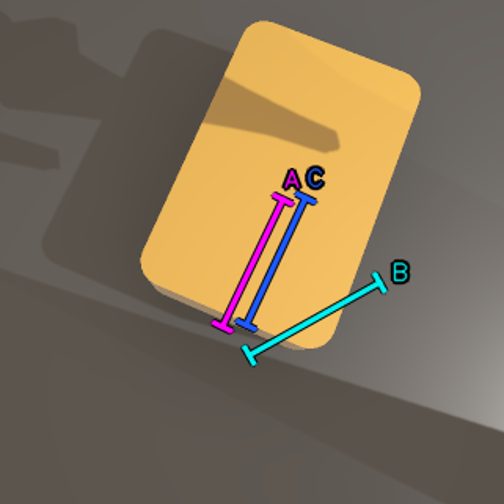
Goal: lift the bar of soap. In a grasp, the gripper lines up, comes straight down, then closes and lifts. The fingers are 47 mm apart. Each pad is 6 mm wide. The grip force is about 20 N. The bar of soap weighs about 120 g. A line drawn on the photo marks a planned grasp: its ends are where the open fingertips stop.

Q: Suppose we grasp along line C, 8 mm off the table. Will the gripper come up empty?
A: Yes
